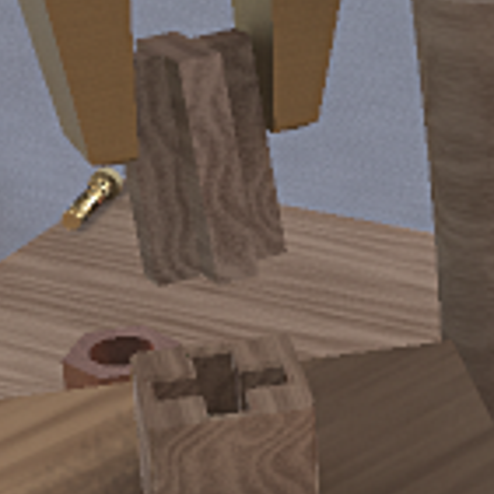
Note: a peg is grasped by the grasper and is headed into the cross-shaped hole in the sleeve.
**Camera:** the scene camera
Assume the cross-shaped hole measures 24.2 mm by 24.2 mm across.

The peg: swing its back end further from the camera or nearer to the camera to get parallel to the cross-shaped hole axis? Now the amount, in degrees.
Nearer, 8°
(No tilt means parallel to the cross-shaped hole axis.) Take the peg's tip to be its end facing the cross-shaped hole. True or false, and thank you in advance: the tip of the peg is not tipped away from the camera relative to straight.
True
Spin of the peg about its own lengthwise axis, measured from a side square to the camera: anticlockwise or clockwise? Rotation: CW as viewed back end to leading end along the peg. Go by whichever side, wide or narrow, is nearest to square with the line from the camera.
Anticlockwise
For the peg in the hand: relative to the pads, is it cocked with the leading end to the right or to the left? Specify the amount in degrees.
Right, 3°
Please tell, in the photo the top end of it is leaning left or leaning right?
left
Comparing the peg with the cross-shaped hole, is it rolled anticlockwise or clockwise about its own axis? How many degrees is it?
Anticlockwise, 12°
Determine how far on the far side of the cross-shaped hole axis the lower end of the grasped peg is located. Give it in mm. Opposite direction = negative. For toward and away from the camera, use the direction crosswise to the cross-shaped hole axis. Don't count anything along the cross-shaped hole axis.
-6
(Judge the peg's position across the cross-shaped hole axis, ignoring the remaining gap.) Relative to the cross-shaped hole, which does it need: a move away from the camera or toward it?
away
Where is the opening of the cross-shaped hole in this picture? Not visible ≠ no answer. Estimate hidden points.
(220, 379)
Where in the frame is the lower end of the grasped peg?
(216, 264)
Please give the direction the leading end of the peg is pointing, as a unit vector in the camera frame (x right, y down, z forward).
[0.12, 0.94, 0.32]
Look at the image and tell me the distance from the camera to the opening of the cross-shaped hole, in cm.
48.1 cm
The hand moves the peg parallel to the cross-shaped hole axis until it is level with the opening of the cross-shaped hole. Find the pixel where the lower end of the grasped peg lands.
(226, 395)
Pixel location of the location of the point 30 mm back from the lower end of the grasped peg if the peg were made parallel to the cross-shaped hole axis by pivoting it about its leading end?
(204, 107)
